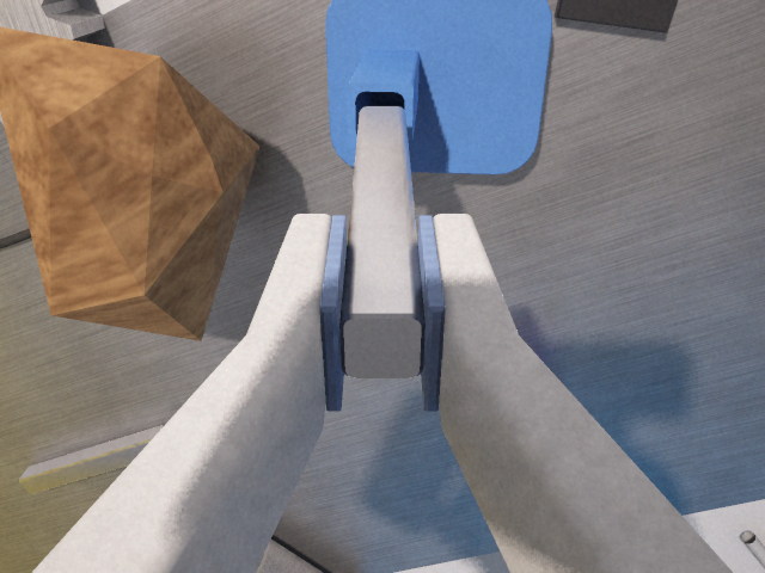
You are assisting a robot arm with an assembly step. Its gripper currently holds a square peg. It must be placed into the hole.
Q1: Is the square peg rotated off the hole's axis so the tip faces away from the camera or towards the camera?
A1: towards
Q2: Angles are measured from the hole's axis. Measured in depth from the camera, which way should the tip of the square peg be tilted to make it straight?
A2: Away from the camera
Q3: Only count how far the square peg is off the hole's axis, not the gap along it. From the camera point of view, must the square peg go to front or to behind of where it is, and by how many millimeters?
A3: To behind, 1 mm
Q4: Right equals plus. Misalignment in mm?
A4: 1 mm
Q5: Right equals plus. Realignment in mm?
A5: -1 mm
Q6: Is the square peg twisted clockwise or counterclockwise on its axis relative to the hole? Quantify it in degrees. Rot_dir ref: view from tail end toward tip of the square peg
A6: 0°
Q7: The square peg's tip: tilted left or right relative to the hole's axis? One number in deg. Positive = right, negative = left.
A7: -5
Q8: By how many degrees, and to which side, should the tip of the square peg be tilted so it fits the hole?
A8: 5° to the right
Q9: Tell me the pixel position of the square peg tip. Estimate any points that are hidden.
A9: (382, 128)
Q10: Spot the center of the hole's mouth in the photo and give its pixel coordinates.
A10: (379, 116)
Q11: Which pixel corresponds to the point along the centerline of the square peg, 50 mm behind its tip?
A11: (382, 232)
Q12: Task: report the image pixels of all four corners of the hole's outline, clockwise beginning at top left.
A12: (355, 91), (405, 92), (404, 141), (355, 140)
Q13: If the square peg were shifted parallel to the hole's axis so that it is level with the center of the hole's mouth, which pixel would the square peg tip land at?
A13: (386, 115)
